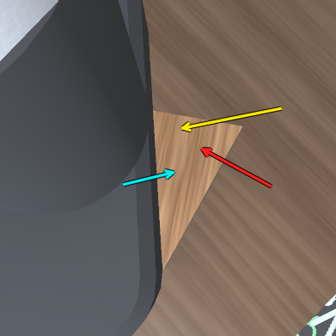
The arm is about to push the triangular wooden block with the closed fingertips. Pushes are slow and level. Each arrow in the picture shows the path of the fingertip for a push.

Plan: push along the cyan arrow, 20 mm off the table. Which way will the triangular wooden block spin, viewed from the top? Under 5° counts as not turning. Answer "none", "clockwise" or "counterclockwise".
none
